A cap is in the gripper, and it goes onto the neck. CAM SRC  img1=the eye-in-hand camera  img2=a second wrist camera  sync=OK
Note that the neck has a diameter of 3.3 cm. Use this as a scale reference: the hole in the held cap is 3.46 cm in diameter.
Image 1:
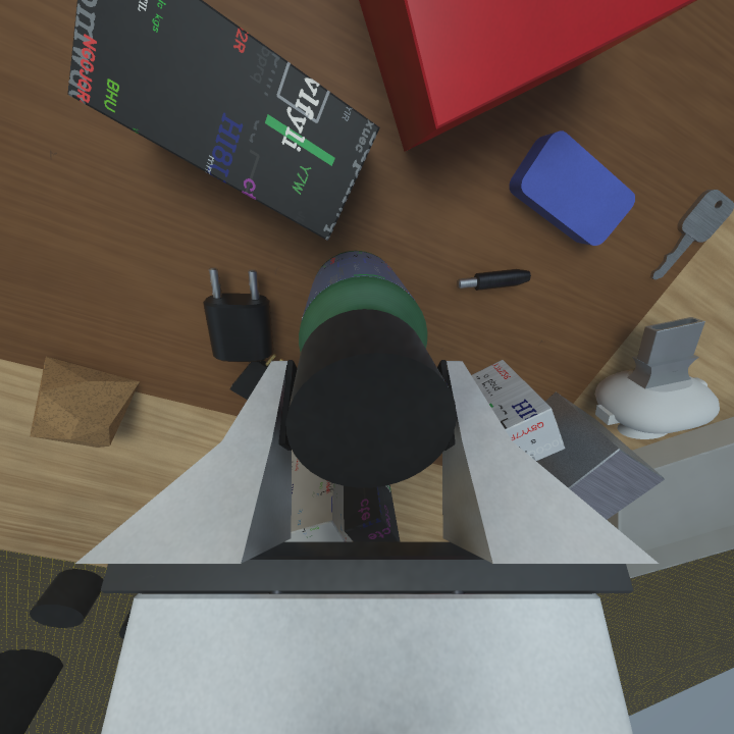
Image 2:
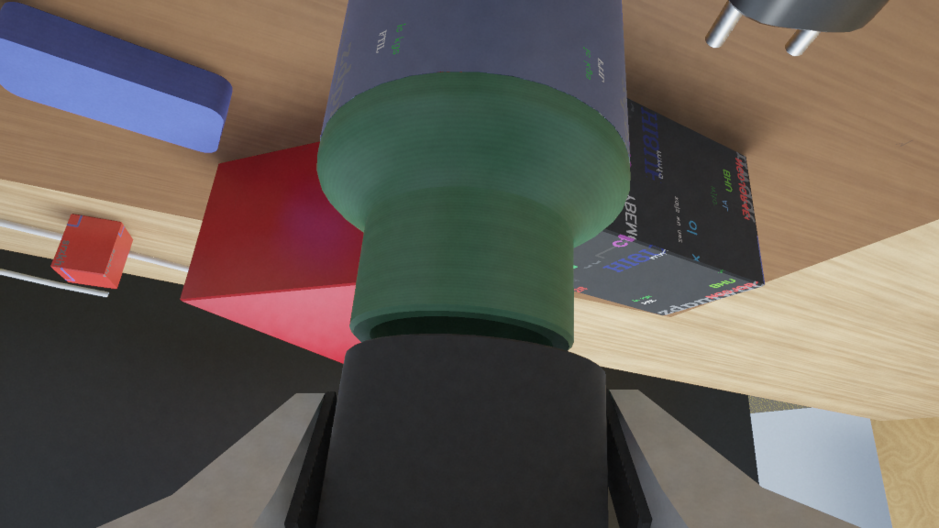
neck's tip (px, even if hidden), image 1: (369,376)
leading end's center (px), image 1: (363,370)
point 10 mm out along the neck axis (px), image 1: (372,393)
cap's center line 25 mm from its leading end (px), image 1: (371,421)
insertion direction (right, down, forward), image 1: [-0.08, -0.47, 0.88]
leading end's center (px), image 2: (474,369)
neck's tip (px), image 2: (461,343)
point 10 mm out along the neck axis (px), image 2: (455,412)
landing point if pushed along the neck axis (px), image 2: (475,350)
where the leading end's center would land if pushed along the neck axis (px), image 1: (362,365)

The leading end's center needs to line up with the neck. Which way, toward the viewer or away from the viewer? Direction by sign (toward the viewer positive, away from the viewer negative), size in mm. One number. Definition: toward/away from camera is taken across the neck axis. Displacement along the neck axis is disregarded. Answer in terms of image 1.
-4.1

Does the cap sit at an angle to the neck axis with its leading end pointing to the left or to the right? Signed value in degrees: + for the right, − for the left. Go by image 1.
-1

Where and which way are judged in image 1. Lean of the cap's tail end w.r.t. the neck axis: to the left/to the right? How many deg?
right, 1 degree

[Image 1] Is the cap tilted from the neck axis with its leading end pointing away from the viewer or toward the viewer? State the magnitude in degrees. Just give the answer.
toward, 1 degree

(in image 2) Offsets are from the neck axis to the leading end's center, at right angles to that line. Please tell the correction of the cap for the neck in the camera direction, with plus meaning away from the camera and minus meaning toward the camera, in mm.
-3.8 mm
